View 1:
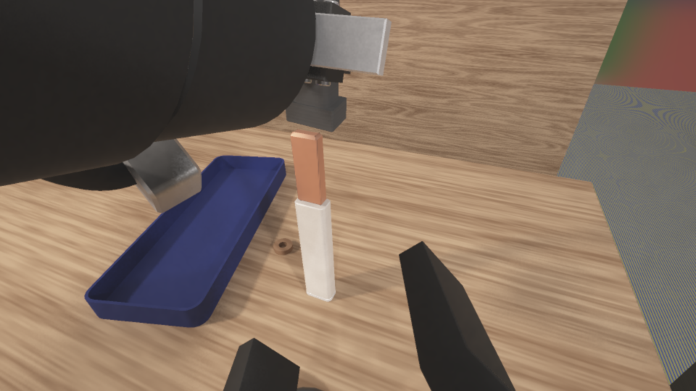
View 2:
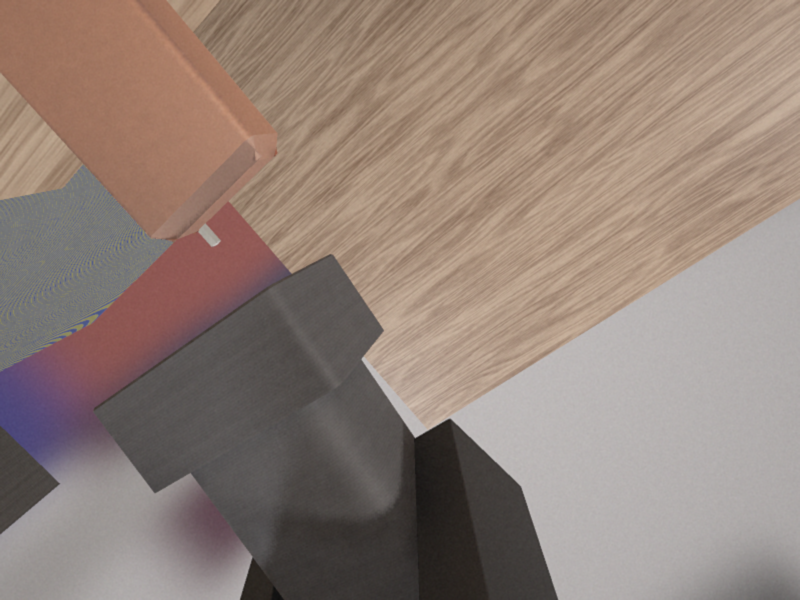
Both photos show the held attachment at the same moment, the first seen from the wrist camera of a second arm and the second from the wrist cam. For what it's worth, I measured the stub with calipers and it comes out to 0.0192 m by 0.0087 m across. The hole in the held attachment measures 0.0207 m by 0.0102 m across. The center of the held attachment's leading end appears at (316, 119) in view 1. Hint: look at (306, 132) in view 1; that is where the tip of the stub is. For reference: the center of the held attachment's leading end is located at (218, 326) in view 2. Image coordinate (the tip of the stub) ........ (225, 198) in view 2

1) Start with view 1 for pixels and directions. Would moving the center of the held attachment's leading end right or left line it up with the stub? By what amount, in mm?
7 mm left

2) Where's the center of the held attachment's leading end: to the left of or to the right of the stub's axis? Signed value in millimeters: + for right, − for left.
+7

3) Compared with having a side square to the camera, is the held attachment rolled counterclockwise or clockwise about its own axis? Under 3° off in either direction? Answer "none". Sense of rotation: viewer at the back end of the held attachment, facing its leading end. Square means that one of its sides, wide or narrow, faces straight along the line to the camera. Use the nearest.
clockwise

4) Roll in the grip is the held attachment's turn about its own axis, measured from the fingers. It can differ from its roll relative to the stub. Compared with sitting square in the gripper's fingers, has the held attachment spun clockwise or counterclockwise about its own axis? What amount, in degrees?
0°

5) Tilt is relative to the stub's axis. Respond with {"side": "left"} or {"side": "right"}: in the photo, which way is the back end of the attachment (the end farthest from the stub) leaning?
{"side": "right"}

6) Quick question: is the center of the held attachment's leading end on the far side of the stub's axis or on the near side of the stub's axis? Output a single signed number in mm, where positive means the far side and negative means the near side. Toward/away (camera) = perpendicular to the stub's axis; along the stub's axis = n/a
-9

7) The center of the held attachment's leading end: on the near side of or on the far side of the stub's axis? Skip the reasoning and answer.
near side

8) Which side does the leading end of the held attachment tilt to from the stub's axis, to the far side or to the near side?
far side

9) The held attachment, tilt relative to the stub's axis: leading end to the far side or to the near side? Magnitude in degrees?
7° to the far side
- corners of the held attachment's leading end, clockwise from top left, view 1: (285, 120), (302, 107), (346, 117), (332, 132)
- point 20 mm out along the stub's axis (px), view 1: (303, 100)
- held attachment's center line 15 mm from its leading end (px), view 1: (315, 94)
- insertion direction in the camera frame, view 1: [0.01, 0.83, 0.56]
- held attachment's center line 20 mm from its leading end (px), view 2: (307, 452)
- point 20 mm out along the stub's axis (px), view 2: (330, 318)
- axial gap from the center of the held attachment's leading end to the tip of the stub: 12 mm
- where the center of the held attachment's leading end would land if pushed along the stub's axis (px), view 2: (154, 257)
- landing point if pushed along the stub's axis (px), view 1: (318, 137)

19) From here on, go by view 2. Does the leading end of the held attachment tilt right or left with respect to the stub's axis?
right

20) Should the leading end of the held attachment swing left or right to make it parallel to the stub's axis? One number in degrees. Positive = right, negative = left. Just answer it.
-7
